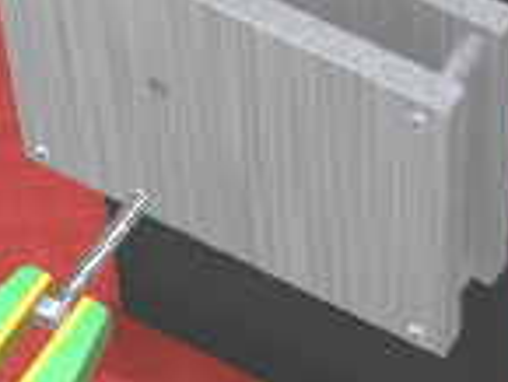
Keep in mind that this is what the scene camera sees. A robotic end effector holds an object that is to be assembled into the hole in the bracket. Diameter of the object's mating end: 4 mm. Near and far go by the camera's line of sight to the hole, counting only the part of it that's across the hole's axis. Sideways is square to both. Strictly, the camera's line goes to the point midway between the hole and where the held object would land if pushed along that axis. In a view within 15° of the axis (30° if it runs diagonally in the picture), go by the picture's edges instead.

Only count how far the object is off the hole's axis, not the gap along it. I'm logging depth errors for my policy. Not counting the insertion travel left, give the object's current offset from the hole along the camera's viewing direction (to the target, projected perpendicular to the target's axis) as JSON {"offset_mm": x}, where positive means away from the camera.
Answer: {"offset_mm": 6.7}

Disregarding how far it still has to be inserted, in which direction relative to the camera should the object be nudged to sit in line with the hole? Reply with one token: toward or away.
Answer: toward

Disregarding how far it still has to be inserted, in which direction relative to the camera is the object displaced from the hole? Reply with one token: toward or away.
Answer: away

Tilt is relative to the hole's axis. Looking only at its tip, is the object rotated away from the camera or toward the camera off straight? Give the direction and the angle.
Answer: Toward the camera, 7°

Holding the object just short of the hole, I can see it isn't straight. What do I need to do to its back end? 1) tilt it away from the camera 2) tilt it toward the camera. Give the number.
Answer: 2

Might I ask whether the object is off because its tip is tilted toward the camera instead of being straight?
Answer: Yes

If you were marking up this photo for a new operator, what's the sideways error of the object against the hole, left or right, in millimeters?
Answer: Right, 10.1 mm

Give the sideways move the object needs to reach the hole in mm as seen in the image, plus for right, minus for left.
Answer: -10.1 mm

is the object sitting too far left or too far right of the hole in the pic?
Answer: too far right
